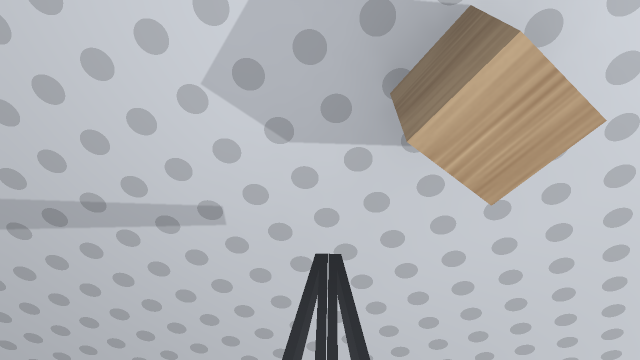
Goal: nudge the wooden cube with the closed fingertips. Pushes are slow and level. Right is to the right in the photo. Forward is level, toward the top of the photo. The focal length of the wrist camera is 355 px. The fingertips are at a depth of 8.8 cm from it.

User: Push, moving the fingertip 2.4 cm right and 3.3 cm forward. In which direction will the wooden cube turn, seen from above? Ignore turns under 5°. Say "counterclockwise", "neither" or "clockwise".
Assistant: neither

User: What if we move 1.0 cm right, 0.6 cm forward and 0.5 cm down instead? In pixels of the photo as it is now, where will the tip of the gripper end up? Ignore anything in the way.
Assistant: [369, 234]
